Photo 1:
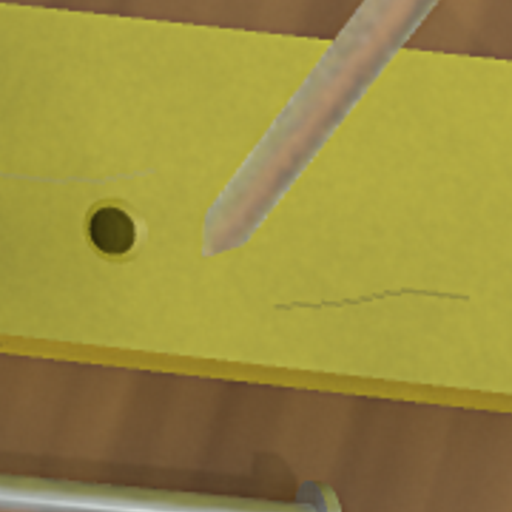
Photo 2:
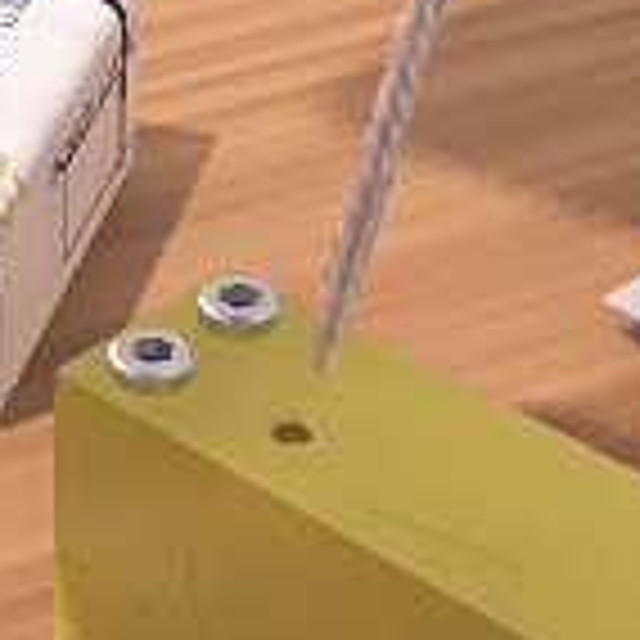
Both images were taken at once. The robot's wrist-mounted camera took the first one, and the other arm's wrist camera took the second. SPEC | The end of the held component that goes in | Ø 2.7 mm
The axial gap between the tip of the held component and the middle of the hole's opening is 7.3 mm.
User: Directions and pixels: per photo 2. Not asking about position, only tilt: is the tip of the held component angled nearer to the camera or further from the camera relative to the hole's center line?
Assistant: Nearer
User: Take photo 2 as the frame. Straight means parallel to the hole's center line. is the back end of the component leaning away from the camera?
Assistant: yes
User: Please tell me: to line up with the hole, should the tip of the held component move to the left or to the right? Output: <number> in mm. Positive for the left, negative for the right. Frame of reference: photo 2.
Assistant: 1.4
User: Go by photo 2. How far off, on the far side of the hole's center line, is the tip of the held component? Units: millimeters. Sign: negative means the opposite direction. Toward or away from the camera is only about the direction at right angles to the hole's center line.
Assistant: -2.9
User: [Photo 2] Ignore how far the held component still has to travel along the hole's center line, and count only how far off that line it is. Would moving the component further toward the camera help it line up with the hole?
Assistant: No
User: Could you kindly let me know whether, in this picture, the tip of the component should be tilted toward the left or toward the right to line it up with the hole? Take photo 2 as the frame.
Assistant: The tip should be tilted toward the right.
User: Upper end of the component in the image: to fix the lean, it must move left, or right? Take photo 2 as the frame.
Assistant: left
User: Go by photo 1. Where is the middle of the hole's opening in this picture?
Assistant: (115,230)
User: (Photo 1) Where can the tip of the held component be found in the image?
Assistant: (205,254)
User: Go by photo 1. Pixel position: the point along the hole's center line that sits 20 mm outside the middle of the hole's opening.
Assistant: (242,211)
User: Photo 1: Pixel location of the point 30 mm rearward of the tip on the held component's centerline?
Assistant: (395,7)
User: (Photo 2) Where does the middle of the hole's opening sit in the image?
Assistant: (291,428)
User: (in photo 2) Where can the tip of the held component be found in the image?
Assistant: (315,375)
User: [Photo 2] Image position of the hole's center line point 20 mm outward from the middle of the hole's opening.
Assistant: (308,206)
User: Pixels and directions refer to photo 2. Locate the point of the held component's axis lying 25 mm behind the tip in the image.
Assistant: (410,49)
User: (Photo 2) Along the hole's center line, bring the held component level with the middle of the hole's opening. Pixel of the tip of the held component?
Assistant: (309,453)
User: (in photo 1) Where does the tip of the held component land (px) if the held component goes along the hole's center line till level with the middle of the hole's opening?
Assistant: (161,259)
